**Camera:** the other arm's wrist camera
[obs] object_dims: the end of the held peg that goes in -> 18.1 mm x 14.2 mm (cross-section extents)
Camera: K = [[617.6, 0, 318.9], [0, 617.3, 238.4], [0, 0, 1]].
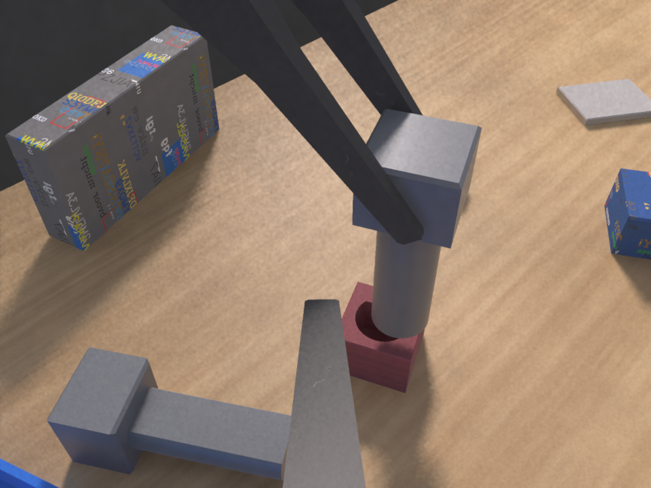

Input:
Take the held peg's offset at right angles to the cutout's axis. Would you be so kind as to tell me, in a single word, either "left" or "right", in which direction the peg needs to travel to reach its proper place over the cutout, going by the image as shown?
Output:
left
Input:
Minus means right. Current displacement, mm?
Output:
-5 mm
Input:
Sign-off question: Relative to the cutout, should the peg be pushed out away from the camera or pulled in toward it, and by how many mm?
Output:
Out away from the camera, 4 mm
